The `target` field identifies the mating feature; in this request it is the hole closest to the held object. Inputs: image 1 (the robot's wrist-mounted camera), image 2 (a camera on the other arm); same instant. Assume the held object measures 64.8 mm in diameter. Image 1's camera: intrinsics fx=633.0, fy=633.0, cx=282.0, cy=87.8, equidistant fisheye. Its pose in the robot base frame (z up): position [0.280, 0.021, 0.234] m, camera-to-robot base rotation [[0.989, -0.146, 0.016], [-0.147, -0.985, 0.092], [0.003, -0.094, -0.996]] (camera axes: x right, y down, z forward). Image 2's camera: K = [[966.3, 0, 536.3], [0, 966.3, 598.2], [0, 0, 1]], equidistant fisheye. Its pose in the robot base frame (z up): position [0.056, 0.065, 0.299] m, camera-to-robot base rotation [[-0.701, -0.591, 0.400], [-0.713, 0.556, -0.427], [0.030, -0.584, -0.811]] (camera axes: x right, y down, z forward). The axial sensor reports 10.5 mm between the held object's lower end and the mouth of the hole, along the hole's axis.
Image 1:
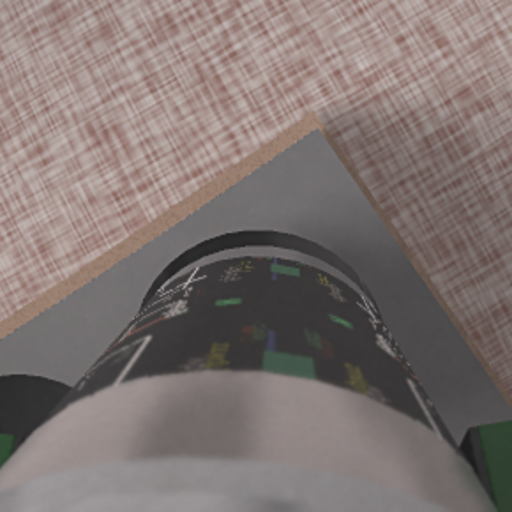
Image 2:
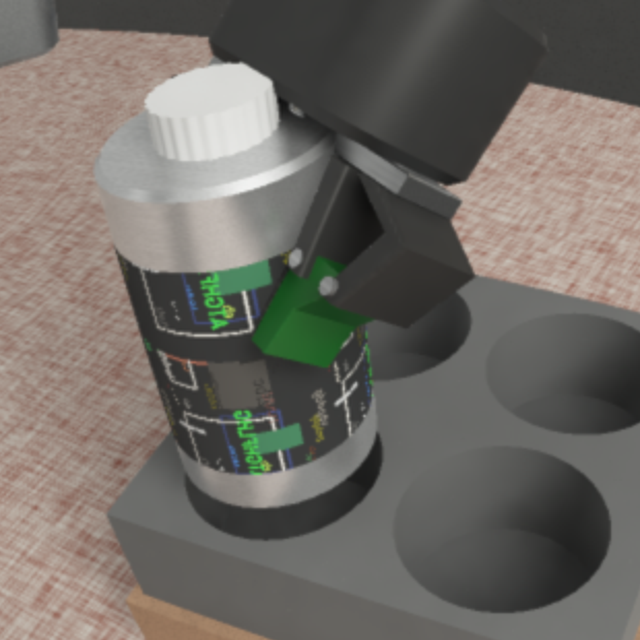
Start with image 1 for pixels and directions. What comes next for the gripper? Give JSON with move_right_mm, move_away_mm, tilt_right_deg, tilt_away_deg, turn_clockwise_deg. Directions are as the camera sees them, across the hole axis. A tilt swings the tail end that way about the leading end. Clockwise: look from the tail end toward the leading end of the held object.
{"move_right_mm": -0.9, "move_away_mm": -0.9, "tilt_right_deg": 0, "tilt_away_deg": 0, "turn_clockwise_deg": 0}
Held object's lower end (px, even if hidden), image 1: [260, 370]
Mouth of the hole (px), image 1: [258, 353]
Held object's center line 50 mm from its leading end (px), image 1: [252, 464]
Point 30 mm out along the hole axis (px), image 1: [254, 396]
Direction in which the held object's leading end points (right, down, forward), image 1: [0.00, 0.09, 1.00]
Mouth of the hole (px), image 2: [282, 461]
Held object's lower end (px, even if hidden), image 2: [278, 436]
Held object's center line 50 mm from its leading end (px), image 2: [251, 314]
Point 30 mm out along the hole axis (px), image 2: [267, 394]
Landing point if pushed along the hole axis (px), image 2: [284, 459]
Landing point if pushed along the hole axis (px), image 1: [261, 357]
